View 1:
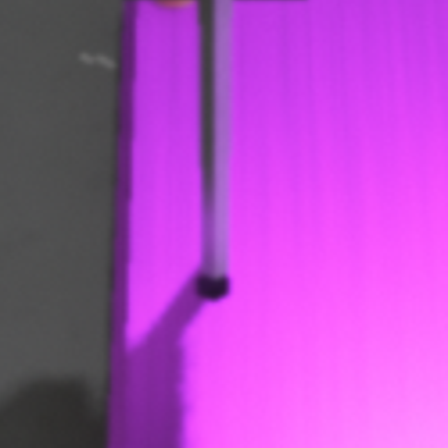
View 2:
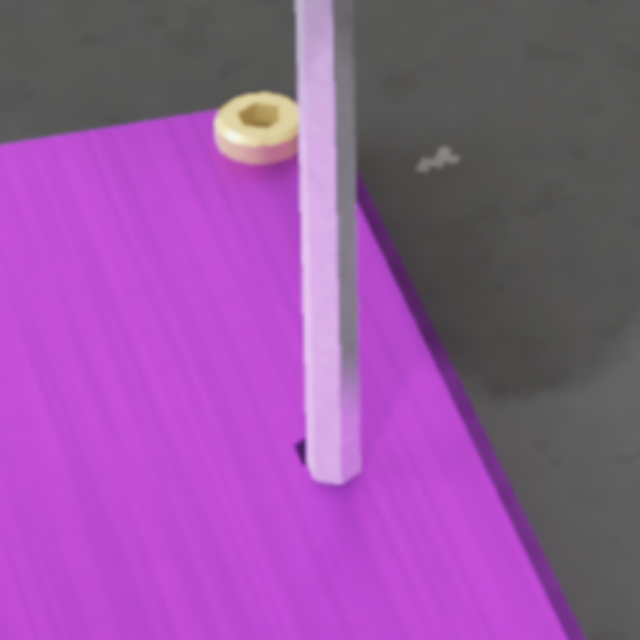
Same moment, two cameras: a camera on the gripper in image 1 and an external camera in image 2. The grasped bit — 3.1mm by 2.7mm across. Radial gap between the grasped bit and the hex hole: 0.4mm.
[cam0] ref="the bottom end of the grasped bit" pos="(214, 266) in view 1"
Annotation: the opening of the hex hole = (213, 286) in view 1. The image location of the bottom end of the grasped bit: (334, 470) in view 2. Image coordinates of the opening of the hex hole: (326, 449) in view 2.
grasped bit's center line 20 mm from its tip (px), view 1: (214, 143)
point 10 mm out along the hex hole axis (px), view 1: (213, 230)
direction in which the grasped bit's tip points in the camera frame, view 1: [0.00, 0.52, 0.86]
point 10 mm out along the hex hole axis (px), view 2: (322, 309)
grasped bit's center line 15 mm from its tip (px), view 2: (329, 258)
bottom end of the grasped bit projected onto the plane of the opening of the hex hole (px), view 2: (334, 472)
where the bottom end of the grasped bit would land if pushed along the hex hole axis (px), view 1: (214, 267)

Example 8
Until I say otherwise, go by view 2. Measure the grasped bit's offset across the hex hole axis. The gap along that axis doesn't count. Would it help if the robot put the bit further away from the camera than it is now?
Yes

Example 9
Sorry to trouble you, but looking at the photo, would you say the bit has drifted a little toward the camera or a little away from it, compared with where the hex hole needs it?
toward

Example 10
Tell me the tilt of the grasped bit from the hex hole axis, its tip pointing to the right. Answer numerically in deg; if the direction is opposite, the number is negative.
0

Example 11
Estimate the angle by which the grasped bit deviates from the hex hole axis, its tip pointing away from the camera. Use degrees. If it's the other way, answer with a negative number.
1

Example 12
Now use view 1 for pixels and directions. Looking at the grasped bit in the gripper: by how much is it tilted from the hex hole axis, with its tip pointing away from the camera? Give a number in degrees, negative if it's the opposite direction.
-1

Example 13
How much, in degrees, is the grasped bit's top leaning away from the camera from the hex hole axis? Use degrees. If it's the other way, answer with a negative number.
1
